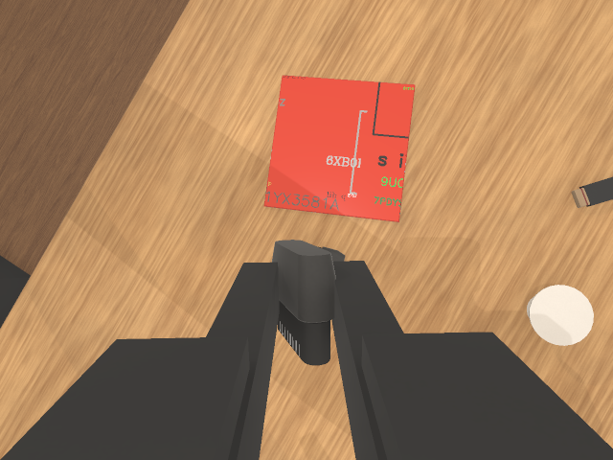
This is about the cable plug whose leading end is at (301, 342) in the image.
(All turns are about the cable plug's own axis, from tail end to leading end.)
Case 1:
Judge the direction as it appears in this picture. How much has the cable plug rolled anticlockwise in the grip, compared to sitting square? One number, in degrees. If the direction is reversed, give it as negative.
+19
